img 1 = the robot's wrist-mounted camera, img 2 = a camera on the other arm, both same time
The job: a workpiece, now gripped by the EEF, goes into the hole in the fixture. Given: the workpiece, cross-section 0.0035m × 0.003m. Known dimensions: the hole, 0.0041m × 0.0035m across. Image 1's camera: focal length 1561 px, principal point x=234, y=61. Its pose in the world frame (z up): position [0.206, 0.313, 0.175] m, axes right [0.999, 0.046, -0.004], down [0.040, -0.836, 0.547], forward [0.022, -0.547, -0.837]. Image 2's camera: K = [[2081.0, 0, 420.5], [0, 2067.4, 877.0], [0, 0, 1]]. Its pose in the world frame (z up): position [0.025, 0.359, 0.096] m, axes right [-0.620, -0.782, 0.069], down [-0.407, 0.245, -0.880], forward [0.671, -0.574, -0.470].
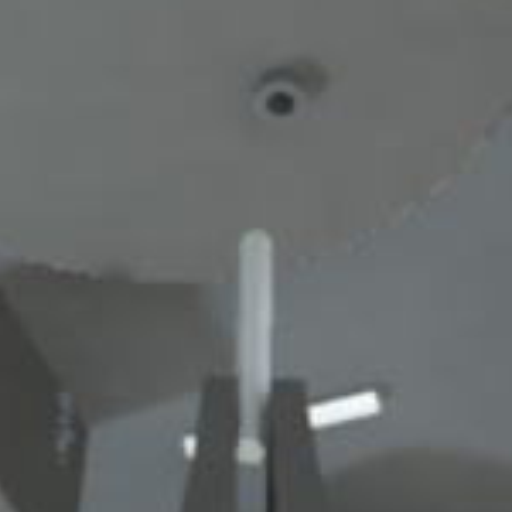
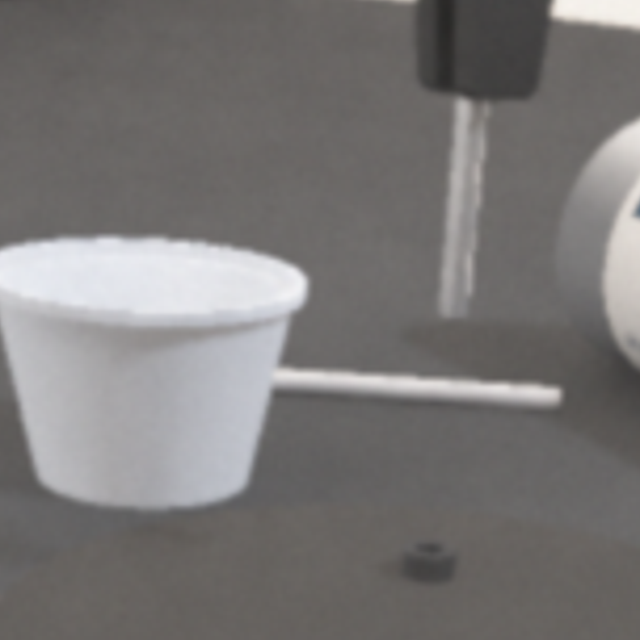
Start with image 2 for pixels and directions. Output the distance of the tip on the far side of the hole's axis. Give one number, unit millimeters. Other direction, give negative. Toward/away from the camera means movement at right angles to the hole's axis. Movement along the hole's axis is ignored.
-4.0
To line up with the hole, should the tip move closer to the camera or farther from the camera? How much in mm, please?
4.0 mm farther
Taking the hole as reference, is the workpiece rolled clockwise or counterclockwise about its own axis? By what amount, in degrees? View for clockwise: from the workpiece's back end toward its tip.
Can't tell exactly from this view: somewhere between 25° clockwise and 7° counterclockwise. A closer look or another angle would help.
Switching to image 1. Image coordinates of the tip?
x=256, y=240
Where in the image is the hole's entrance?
x=280, y=104
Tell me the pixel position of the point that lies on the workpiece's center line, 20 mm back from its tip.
x=253, y=367
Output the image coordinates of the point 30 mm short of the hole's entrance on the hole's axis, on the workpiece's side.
x=286, y=256
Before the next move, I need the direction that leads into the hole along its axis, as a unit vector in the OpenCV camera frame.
[0.00, -0.55, 0.84]
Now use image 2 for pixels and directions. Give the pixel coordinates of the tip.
x=452, y=317
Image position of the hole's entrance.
x=429, y=548
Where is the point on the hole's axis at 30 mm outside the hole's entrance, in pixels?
x=447, y=308
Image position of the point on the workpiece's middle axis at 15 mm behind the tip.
x=464, y=185
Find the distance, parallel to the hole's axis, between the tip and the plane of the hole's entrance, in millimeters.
29.9 mm
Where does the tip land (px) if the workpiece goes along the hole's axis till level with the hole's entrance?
x=434, y=559
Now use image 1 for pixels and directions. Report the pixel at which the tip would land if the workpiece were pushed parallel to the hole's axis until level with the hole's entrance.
x=254, y=90
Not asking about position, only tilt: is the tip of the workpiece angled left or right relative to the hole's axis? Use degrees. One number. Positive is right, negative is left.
1
